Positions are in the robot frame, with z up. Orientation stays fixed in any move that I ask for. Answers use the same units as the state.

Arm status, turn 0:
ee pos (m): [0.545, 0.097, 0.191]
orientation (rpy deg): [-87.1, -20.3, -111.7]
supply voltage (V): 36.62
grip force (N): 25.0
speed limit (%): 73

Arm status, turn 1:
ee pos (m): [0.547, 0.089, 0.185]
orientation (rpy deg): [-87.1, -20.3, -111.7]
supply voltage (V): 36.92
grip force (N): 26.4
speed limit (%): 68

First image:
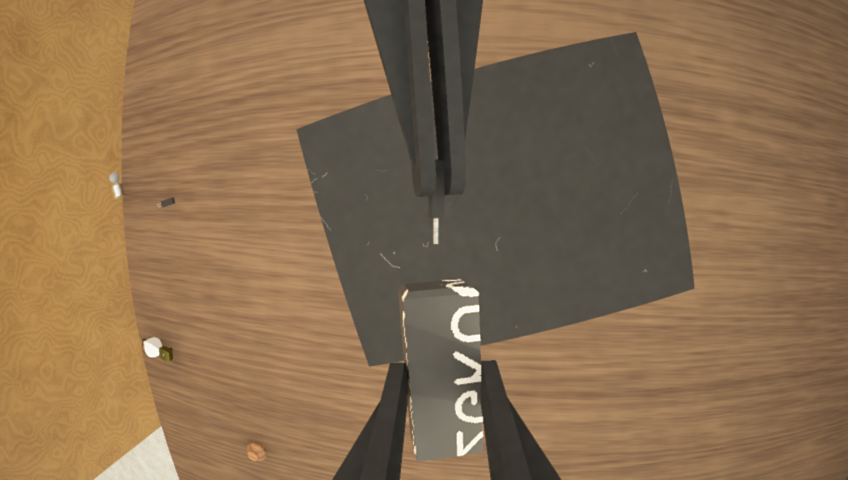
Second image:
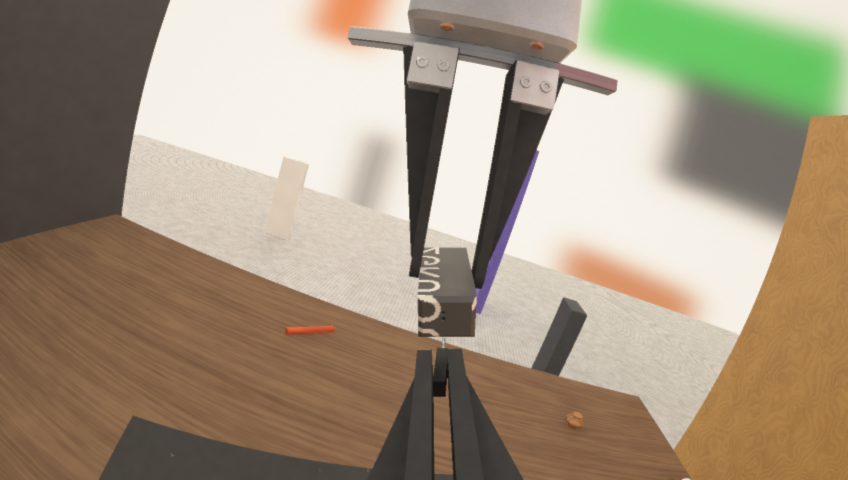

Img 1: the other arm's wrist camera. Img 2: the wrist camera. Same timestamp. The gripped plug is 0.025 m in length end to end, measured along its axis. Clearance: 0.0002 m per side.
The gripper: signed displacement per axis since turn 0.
[0.002, -0.008, -0.006]
